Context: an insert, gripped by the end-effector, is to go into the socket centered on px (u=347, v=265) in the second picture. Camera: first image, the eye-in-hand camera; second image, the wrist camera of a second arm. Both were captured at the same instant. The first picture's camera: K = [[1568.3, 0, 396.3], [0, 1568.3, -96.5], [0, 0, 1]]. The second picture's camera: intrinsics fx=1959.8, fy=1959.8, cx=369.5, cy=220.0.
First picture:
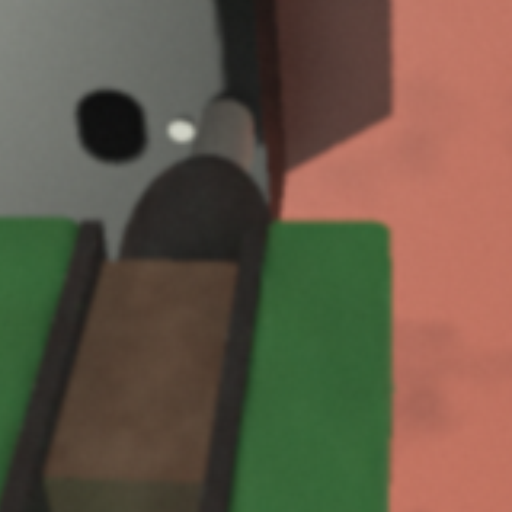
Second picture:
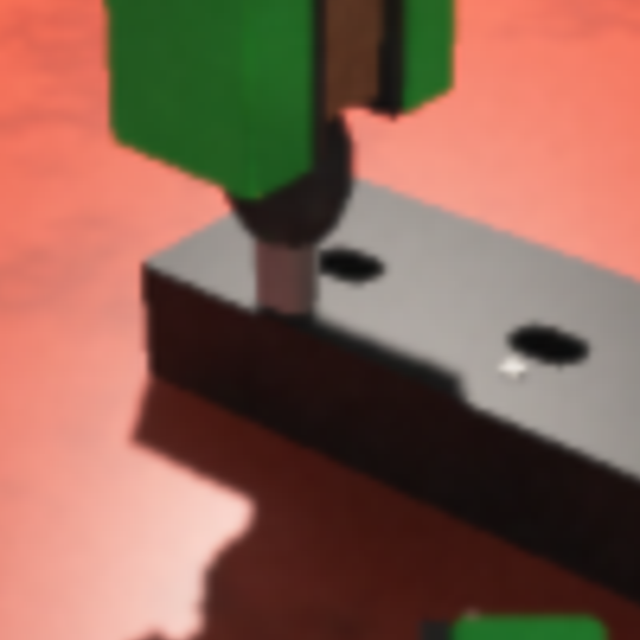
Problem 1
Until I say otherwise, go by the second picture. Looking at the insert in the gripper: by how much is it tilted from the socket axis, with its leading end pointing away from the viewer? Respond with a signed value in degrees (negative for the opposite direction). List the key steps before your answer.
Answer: Leading end at (286, 299)
10 mm back along its center line: (286, 210)
If it were straight, that would be at (284, 210)
The difference has a component of 0.6 px away from the viewer
At about 4.89 px/mm, that's 0.6 / 4.89 = 0.1 mm
Its tail end leans asin(0.1 / 10) = 1° that way, so its leading end points toward the viewer
Answer: -1
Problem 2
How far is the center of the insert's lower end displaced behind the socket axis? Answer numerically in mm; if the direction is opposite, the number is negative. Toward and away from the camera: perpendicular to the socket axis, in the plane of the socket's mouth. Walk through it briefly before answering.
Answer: The second picture: leading end at (286, 299), socket at (347, 265)
The first picture: leading end at (226, 131), socket at (112, 127)
Let g be the gap along the axis, d the offset away from the second picture's camera, and s the offset to the right in the second picture
s ≈ -6.2 mm
In the second picture it looks -3.3 mm out along the axis: 0.87 g + 0.5 d + 0.01 s = -3.3
In the first picture it looks 9.2 mm across the axis (right is positive): -0.52 d - 0.85 s = 9.2
Solving: g = 0.6 mm, d = -7.6 mm
Answer: -7.6
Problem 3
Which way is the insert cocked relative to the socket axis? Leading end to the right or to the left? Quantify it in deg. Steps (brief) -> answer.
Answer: Leading end at (286, 299)
10 mm back along its center line: (286, 210)
If it were straight, that would be at (284, 210)
The difference has a component of 2.0 px to the right
At about 10.36 px/mm, that's 2.0 / 10.36 = 0.2 mm
Its tail end leans asin(0.2 / 10) = 1° that way, so its leading end points to the left
Answer: 1 degree left
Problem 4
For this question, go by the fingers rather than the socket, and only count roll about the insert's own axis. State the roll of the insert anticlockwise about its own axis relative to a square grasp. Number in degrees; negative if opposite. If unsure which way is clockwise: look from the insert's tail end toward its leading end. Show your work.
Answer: Across its leading end, its midline runs from (260, 288) to (312, 310)
Square in the fingers, that would run from (260, 288) to (312, 310)
So it's rolled about 0°
Answer: 0
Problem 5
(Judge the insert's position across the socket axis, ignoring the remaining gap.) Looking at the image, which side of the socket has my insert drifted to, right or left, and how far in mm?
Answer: Left, 6.2 mm
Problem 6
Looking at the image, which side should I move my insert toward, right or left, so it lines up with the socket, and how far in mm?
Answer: Right, 6.2 mm
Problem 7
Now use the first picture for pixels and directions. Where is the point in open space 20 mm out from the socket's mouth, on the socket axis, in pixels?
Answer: (62, 306)
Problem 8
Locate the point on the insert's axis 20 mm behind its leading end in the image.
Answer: (188, 309)
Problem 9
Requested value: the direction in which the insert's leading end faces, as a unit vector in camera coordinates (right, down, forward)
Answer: [0.05, -0.52, 0.85]
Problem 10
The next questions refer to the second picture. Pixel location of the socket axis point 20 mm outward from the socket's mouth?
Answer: (345, 87)
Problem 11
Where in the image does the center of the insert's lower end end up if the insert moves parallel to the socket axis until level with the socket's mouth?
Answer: (286, 303)
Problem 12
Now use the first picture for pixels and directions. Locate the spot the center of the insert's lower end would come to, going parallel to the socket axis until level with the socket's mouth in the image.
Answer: (227, 127)
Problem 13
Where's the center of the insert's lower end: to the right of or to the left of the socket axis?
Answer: Right
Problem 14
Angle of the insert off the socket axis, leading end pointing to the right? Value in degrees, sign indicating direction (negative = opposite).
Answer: 1
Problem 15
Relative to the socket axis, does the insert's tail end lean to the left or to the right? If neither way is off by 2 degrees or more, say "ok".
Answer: ok
